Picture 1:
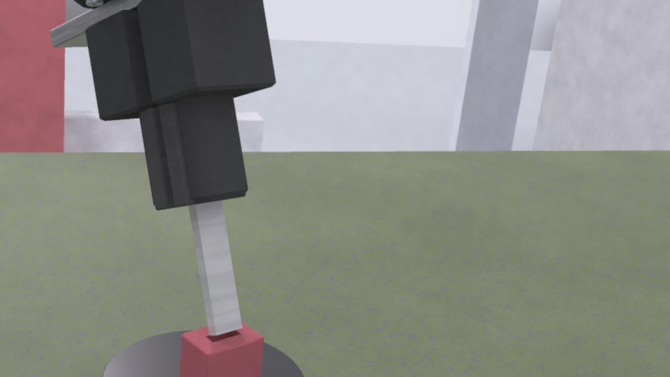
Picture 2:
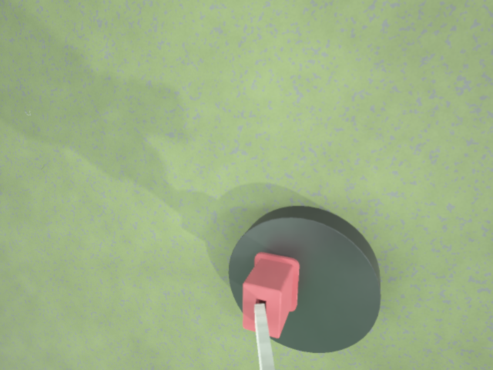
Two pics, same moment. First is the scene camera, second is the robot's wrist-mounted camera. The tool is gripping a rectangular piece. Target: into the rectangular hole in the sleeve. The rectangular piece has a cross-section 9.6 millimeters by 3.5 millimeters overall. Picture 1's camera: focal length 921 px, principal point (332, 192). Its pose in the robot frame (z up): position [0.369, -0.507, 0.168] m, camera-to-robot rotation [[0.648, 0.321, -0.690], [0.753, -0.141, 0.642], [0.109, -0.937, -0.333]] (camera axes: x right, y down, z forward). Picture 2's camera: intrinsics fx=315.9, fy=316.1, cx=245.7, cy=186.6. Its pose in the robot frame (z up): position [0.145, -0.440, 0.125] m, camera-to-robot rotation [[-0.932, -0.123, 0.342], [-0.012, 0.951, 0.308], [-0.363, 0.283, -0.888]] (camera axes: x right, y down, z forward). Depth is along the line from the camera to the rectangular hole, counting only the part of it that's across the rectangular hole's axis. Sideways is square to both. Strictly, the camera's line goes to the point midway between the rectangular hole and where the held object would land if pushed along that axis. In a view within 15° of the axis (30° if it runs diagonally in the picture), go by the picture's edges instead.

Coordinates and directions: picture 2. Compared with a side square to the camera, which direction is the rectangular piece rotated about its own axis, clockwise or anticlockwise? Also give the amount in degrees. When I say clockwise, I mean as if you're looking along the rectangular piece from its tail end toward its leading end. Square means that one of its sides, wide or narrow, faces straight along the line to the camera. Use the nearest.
5° clockwise
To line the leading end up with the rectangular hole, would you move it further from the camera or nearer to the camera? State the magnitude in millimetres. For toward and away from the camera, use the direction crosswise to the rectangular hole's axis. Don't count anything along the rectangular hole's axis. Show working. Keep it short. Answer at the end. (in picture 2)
Picture 2: leading end at (259, 315), rectangular hole at (260, 311)
Picture 1: leading end at (226, 331), rectangular hole at (223, 335)
Let g be the gap along the axis, d the offset away from picture 2's camera, and s the offset to the right in picture 2
s ≈ 0.2 mm
In picture 2 it looks 1.3 mm out along the axis: 0.68 g + 0.74 d = 1.3
In picture 1 it looks 0.7 mm across the axis (right is positive): 0.96 d - 0.28 s = 0.7
Solving: g = 1.1 mm, d = 0.8 mm
So: 0.8 mm nearer
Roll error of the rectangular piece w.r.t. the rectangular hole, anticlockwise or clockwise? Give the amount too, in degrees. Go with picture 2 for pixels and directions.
2° anticlockwise
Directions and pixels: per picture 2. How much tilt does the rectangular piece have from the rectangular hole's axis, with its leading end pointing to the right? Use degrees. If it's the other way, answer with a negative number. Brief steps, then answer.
Leading end at (259, 315)
20 mm back along its center line: (266, 361)
If it were straight, that would be at (238, 357)
The difference has a component of 26.9 px to the right
At about 3.43 px/mm, that's 26.9 / 3.43 = 7.8 mm
Its tail end leans asin(7.8 / 20) = 23° that way, so its leading end points to the left
So: -23
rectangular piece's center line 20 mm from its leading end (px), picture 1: (215, 264)
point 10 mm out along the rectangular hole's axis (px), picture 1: (225, 305)
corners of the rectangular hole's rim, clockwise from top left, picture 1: (205, 336), (233, 328), (240, 334), (213, 342)
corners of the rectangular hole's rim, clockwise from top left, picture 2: (255, 298), (266, 301), (265, 324), (255, 321)
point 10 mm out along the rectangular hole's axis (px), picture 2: (251, 330)
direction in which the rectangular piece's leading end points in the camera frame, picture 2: [-0.05, -0.32, 0.95]
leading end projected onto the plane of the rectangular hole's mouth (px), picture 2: (260, 313)
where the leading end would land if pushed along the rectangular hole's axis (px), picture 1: (225, 334)
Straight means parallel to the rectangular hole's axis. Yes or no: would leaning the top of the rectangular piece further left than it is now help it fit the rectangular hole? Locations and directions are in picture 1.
no
